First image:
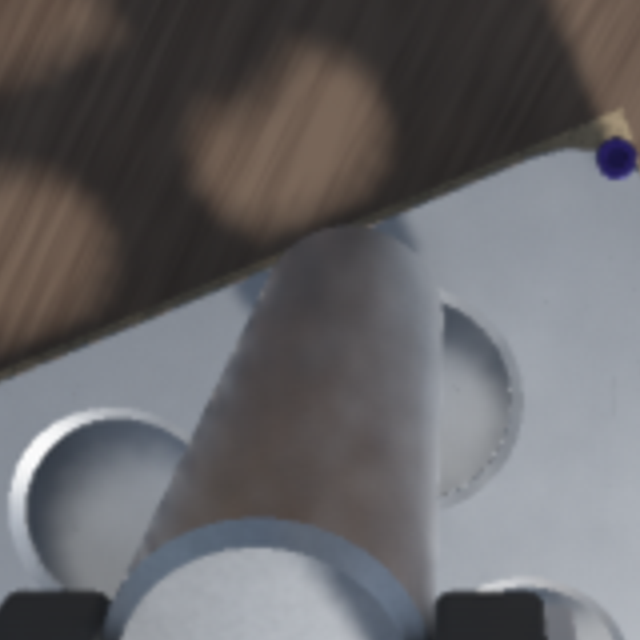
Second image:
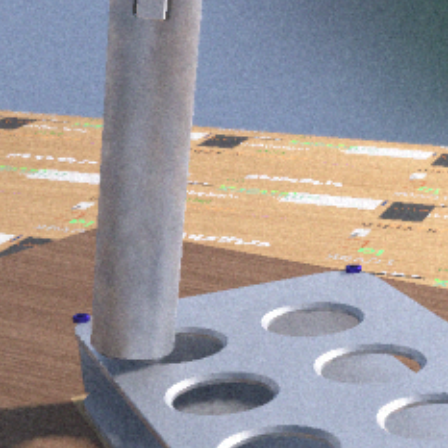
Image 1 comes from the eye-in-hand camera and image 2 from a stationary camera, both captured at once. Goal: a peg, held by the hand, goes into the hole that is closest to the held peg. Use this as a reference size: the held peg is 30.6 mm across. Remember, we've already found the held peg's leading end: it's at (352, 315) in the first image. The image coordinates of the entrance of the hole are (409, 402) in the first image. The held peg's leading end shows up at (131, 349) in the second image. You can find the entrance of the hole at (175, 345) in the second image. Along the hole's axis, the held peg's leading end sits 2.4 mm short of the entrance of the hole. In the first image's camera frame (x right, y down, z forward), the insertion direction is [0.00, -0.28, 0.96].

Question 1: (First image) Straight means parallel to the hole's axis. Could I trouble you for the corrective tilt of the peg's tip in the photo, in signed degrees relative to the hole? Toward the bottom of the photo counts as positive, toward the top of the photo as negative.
+10°
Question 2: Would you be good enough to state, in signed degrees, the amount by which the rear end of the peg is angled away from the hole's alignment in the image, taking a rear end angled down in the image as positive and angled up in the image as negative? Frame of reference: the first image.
+10°
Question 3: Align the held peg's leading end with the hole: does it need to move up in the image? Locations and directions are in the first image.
No
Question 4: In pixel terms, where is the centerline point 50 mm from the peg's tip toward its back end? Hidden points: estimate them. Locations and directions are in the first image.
(331, 406)
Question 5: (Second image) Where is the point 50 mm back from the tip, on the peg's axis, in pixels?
(140, 216)
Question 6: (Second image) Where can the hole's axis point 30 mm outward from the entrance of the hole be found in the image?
(167, 267)
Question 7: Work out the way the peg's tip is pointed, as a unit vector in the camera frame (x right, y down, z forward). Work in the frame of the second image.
[-0.10, 0.90, 0.43]
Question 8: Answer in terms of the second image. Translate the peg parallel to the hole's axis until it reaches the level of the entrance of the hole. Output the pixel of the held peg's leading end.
(132, 355)
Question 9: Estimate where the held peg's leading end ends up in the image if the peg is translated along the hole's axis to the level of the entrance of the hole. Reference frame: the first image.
(353, 314)
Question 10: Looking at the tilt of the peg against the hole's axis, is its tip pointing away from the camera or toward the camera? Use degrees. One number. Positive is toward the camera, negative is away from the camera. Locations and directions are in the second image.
-1
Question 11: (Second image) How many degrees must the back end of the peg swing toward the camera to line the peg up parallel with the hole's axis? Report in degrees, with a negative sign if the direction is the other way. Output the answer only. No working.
-1
